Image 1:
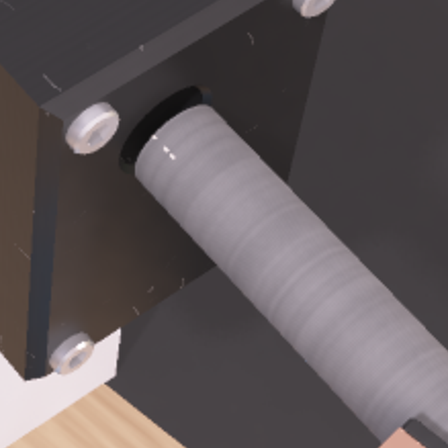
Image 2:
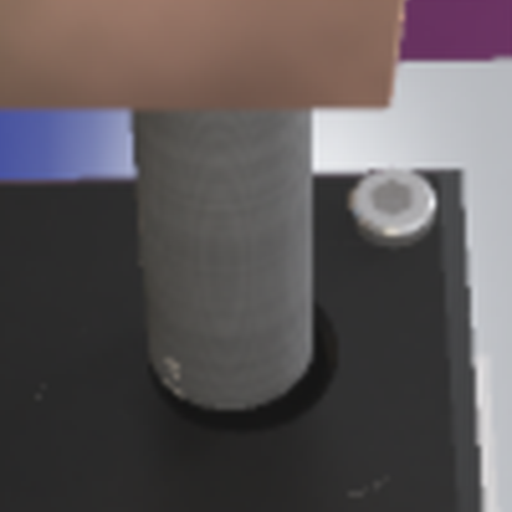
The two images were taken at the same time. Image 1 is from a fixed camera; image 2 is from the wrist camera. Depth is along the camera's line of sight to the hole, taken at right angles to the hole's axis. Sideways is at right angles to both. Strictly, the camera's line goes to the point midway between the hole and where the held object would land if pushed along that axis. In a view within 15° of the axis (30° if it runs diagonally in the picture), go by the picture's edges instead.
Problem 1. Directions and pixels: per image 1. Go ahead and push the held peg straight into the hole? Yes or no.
No. Move the held peg 0.7 mm nearer to the camera. Then push it straight in.
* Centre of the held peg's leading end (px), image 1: [175, 144]
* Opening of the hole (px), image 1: [165, 130]
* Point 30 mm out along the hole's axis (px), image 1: [337, 312]
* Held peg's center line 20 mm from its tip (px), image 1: [287, 262]
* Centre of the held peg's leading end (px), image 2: [230, 339]
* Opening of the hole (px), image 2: [242, 352]
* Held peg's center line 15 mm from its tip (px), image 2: [225, 215]
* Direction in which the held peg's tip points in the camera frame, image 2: [0.03, 0.62, 0.78]
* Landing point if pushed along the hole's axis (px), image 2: [231, 353]
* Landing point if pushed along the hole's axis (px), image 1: [165, 134]
